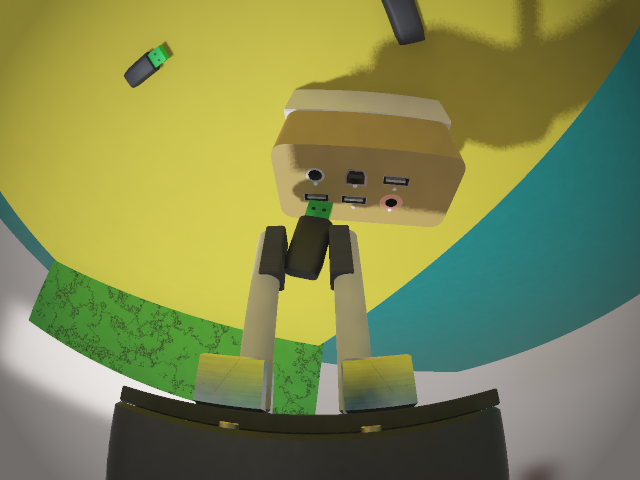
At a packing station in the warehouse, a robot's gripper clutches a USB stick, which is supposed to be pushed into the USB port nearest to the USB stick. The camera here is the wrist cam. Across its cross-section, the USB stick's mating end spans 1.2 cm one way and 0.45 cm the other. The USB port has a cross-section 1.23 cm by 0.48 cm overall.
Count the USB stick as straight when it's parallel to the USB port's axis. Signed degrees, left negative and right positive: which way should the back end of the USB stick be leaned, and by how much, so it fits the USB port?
+6.2°

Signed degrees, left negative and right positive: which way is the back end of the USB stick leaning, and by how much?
-6.2°

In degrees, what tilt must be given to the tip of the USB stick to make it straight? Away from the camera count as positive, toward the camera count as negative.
+2.1°

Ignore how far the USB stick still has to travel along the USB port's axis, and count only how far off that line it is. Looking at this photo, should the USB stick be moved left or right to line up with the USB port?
It should be moved left.

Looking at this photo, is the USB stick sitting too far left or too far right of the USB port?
It's sitting too far right.

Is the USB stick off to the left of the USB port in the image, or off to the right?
It's off to the right.
